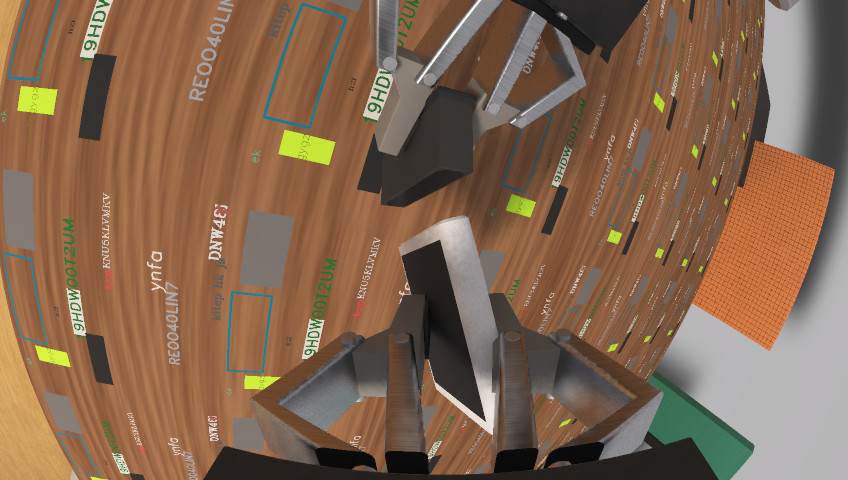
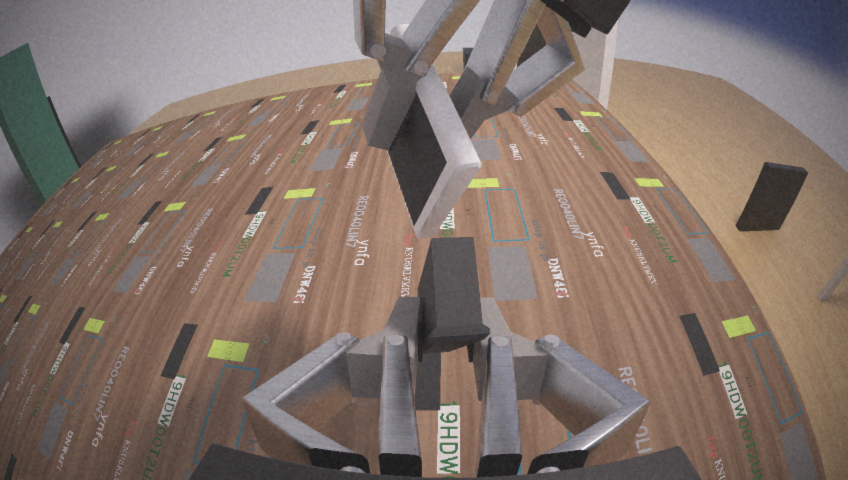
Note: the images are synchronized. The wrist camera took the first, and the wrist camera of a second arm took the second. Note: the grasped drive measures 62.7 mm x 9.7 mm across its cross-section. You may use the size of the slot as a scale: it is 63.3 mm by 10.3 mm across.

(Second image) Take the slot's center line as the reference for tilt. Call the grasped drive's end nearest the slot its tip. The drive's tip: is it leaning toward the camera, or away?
away
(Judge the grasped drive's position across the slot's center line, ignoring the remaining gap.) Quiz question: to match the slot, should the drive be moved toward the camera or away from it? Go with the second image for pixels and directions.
Away from it
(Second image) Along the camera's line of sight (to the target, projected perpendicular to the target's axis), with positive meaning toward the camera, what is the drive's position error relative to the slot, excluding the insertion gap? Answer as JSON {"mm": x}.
{"mm": 12.5}
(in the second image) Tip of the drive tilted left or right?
Right
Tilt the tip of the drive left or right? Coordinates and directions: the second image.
Left
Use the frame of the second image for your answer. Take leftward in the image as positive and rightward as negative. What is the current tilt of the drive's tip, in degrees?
-15°
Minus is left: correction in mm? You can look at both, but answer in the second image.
-3.7 mm
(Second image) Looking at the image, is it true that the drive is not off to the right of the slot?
No
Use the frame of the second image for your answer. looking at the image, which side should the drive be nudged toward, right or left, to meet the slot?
left
